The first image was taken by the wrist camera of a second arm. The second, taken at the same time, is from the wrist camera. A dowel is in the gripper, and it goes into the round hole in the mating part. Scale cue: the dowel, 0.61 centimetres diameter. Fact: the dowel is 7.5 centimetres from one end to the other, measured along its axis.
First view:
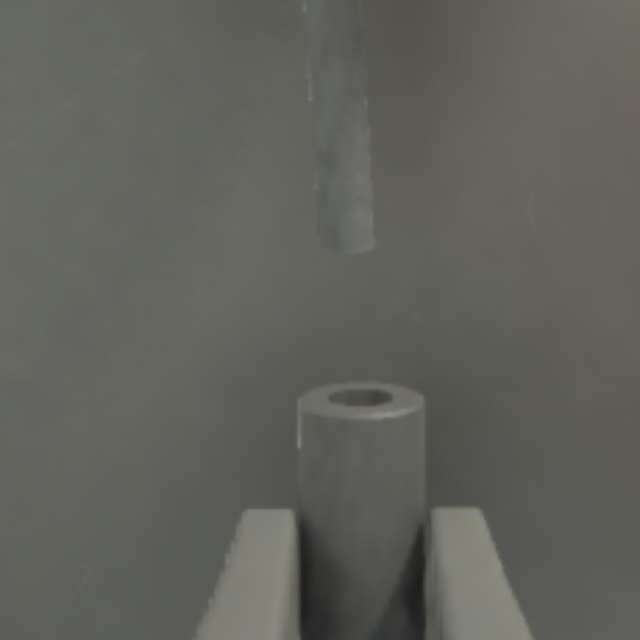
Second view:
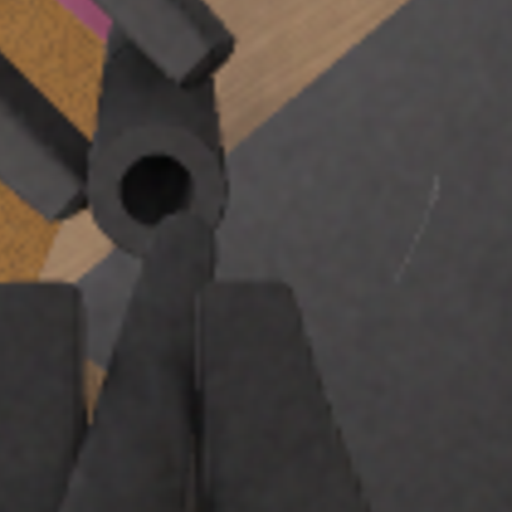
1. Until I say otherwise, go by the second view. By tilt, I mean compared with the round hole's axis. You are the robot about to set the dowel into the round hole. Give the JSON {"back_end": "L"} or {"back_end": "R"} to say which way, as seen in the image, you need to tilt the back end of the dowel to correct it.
{"back_end": "R"}

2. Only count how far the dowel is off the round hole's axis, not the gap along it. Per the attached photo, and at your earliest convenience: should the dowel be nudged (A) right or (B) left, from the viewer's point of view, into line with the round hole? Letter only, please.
B

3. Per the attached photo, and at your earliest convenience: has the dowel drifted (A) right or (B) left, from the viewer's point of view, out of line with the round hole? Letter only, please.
A

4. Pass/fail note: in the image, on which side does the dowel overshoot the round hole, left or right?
Right

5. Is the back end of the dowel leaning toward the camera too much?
Yes

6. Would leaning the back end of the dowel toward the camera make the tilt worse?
Yes
